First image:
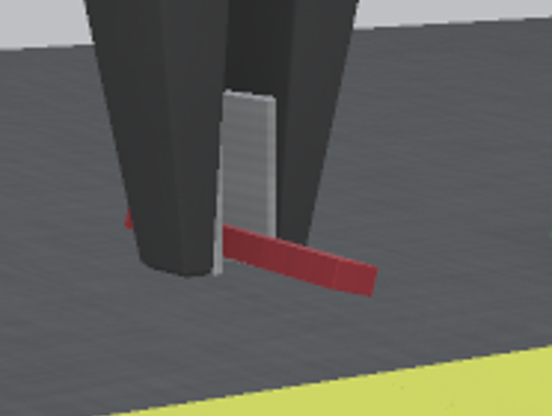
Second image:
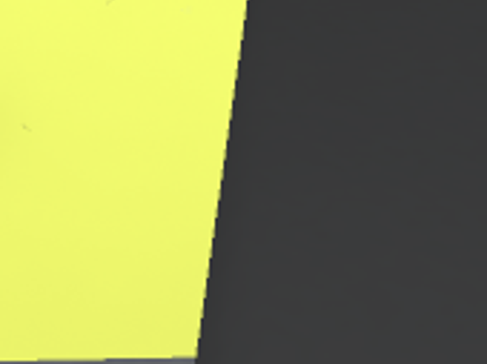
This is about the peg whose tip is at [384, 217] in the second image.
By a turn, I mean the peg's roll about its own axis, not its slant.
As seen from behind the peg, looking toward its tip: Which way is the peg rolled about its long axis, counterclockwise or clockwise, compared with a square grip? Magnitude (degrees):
counterclockwise, 14 deg
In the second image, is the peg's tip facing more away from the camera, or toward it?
away
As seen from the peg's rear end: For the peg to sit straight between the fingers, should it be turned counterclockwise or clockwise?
clockwise
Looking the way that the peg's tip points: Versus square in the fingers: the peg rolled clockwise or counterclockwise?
counterclockwise
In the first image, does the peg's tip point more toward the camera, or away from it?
toward
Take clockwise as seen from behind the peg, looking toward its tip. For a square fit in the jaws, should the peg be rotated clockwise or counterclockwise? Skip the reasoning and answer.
clockwise
